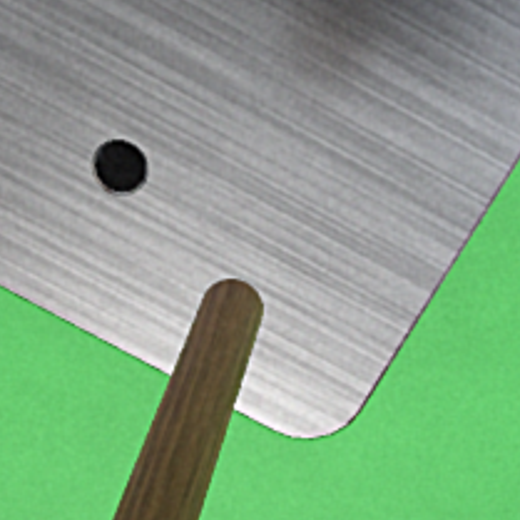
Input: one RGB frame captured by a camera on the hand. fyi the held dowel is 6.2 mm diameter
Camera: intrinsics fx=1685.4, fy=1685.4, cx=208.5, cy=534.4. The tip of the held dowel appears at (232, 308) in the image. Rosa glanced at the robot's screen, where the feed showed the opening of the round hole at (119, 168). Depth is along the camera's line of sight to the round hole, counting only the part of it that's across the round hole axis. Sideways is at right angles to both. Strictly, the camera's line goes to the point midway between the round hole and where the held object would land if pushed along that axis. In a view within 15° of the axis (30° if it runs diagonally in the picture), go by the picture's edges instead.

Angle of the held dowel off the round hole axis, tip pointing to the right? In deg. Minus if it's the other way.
0

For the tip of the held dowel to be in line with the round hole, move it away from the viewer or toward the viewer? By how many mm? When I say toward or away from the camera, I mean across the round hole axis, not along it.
away, 10.7 mm

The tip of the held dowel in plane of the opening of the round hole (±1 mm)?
no
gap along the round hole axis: 49.0 mm
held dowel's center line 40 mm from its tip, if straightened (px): (163, 499)
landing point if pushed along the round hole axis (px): (285, 161)
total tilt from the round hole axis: 0 degrees
